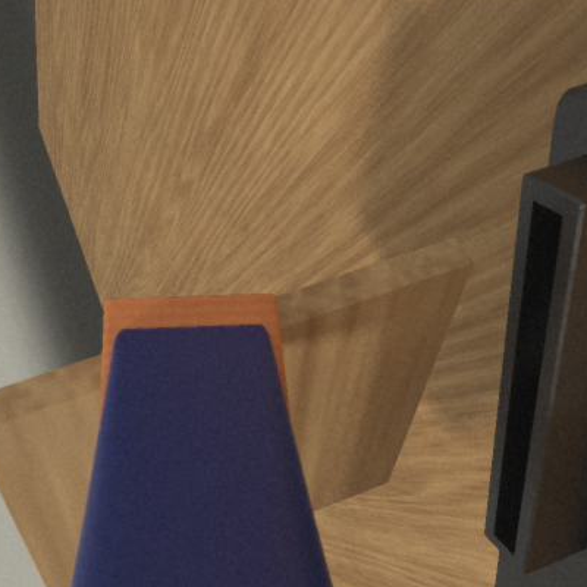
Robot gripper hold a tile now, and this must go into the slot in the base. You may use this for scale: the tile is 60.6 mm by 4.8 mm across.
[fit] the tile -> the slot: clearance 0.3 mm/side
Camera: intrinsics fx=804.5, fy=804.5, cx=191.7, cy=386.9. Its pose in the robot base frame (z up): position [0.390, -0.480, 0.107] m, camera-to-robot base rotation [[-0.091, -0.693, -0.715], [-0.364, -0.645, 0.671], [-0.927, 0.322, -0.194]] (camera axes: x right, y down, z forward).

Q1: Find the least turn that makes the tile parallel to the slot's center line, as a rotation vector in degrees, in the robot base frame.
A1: [0, 0, 0]
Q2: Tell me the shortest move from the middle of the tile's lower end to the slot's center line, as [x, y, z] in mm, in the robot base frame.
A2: [6.2, -15.0, 0.0]
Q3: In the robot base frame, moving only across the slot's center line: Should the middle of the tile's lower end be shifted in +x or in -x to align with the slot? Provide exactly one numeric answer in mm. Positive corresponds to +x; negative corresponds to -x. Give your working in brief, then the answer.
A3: Move down in the image ≈ 8.5 mm, along [-0.59, -0.81, 0.00]
Move away from the camera ≈ -13.8 mm, along [-0.81, 0.59, 0.00]
x: 8.5 × -0.59 + -13.8 × -0.81 = 6.2 mm
Final answer: 6.2
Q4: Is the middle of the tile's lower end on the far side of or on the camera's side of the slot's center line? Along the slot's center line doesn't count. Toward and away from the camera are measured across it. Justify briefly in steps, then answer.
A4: Leading end at (415, 382), slot at (522, 403)
Gap along the axis ≈ 7.3 mm
Pushed straight in, it lands at (455, 368)
Its miss has a component of 47.9 px away from the camera
Scale that way ≈ 3.47 px/mm
Offset = 47.9 / 3.47 = 13.8 mm
Final answer: Far side
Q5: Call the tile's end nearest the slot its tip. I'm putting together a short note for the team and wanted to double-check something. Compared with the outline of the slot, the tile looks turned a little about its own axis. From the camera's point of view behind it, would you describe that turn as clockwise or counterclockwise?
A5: Clockwise
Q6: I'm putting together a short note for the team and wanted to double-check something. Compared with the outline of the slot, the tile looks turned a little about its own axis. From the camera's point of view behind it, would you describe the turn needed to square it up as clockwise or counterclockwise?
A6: Counterclockwise
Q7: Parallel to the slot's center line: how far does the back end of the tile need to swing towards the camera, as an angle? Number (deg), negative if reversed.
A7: 0
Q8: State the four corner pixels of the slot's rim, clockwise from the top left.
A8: (533, 200), (563, 215), (514, 556), (493, 534)
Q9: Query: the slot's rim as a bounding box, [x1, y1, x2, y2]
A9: [493, 200, 563, 556]
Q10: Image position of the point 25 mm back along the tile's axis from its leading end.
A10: (274, 434)
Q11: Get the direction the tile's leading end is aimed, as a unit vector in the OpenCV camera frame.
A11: [0.93, -0.32, 0.19]
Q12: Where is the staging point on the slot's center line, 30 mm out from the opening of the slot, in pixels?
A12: (335, 475)
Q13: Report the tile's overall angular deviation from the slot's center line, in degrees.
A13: 0
